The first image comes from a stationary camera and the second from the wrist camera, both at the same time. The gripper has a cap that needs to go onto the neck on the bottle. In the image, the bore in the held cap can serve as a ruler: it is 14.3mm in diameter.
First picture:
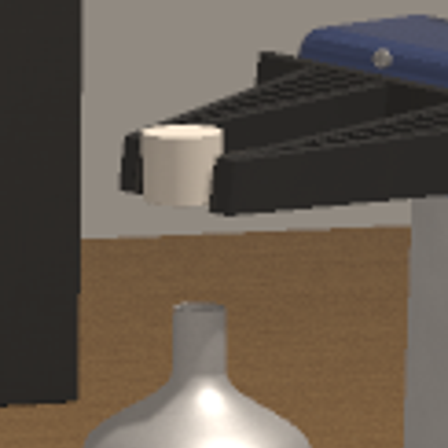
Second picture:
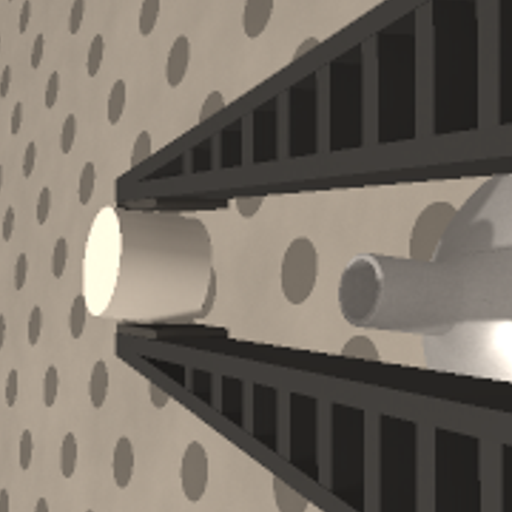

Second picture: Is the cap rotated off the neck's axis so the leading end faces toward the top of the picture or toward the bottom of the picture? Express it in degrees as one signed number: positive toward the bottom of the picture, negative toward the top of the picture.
0
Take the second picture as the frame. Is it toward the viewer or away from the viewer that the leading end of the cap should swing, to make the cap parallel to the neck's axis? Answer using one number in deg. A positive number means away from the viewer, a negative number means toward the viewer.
2
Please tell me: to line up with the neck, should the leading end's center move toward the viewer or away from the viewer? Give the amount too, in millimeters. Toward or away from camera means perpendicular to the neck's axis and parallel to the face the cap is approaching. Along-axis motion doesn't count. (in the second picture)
toward, 9.4 mm
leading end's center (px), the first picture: (182, 199)
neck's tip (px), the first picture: (200, 307)
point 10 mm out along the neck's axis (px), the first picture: (200, 265)
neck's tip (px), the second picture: (359, 289)
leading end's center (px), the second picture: (189, 271)
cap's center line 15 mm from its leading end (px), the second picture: (106, 261)
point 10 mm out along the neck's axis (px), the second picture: (306, 282)
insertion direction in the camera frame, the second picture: [0.96, 0.12, 0.24]
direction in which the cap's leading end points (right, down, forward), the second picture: [0.97, 0.12, 0.19]
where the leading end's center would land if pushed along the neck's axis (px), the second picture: (328, 289)
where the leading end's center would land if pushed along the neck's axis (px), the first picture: (180, 312)
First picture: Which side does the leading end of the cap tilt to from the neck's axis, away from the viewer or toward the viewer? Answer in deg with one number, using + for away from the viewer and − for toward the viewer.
2
